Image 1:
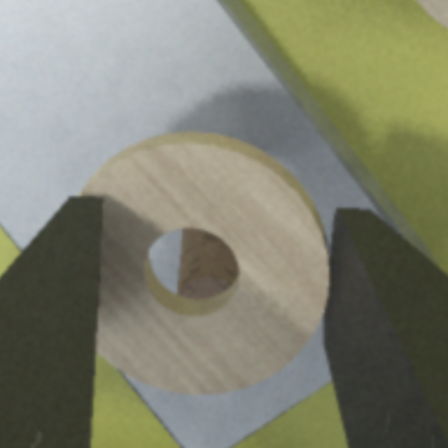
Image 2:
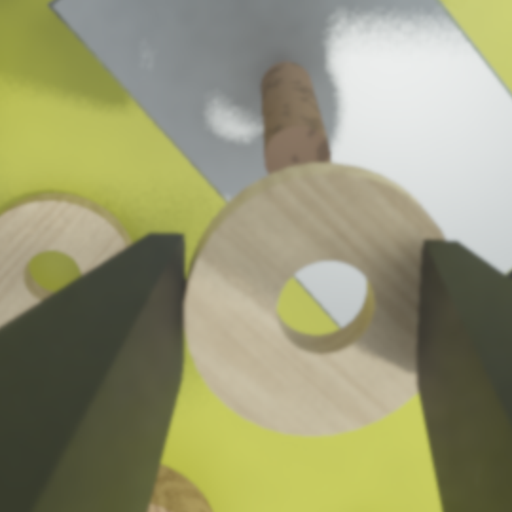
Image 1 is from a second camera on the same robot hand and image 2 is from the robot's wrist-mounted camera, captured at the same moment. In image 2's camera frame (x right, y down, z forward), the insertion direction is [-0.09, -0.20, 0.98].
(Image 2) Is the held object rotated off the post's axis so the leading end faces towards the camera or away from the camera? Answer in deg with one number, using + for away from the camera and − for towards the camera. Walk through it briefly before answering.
If it were straight, the held object would be seen about 28° from end-on
It's seen about 27° from end-on
Its back end leans 28 - 27 = 1° towards the camera, so its leading end points away from the camera
Answer: 1

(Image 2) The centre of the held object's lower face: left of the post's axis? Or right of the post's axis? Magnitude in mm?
0.0 mm

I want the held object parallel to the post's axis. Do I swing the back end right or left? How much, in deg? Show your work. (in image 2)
Leading end at x=319, y=290
10 mm back along its center line: x=335, y=333
If it were straight, that would be at x=327, y=337
The difference has a component of 8.1 px right
At about 9.78 px/mm, that's 8.1 / 9.78 = 0.8 mm
Its back end leans asin(0.8 / 10) = 5° that way, so its leading end points left
Answer: left, 5 degrees

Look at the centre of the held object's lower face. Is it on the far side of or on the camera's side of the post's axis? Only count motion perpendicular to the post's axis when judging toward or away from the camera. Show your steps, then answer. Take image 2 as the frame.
Image 2: leading end at x=319, y=290, post at x=298, y=158
Image 1: leading end at x=195, y=256, post at x=209, y=308
Let g be the gap along the axis, d the offset away from image 2's camera, and s the offset to the right in image 2
s ≈ 0.0 mm
In image 2 it looks 15.1 mm out along the axis: 0.33 g + 0.94 d = 15.1
In image 1 it looks -5.8 mm out along the axis: 0.41 g - 0.9 d + 0.13 s = -5.8
Solving: g = 11.9 mm, d = 11.9 mm
Answer: far side
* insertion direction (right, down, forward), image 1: [0.07, -0.21, 0.97]
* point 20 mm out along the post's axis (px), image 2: x=308, y=223
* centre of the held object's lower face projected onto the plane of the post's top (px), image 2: x=312, y=246
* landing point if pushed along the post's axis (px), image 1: x=197, y=220
